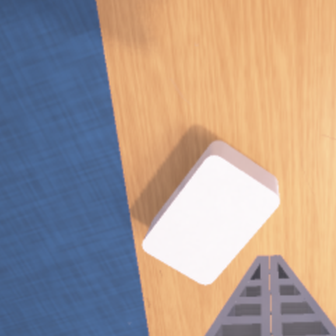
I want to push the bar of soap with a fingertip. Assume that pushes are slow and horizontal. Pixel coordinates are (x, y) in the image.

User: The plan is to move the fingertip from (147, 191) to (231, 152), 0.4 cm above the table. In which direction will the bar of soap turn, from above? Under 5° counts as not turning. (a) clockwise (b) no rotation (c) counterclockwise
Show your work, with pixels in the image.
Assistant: In the image, it goes mostly right.
The center of mass is at (211, 213). Projected to the push's height, it's at (213, 207).
The push's line passes above the center of mass.
Pushing right, above the center of mass, turns it clockwise.
Answer: a
